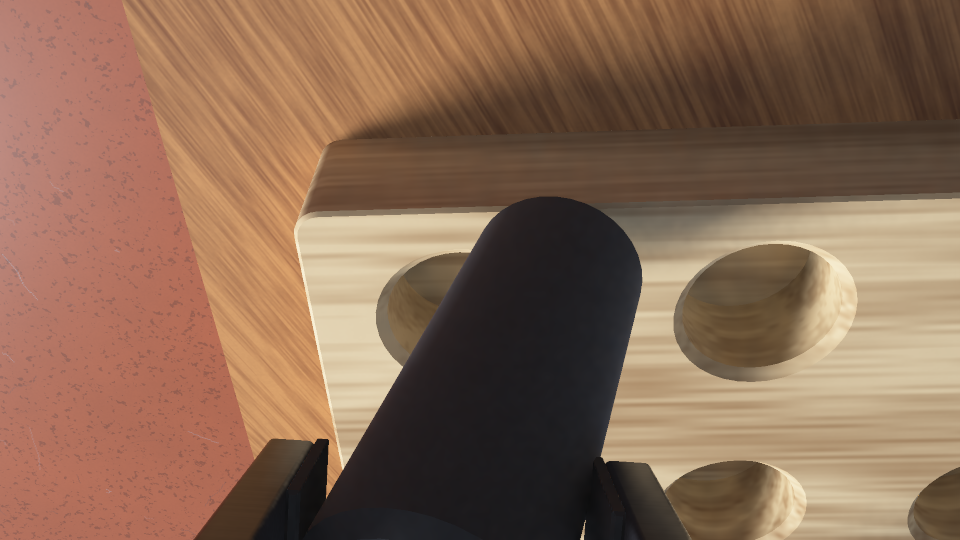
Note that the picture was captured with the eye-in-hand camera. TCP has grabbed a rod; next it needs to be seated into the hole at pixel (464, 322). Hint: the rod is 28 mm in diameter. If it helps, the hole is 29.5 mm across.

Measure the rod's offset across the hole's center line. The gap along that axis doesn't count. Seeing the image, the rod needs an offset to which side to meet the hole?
The left

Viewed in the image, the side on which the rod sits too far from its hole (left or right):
Right

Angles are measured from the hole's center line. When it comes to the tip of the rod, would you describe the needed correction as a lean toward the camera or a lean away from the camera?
Toward

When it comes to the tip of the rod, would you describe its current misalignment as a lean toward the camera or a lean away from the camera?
Away

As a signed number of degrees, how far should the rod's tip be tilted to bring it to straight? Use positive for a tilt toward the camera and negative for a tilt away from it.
+4°

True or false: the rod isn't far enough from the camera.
True

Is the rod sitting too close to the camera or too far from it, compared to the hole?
Too close

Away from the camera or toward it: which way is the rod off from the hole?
toward

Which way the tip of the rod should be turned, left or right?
It should be turned to the left.

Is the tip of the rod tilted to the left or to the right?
The tip is tilted to the right.
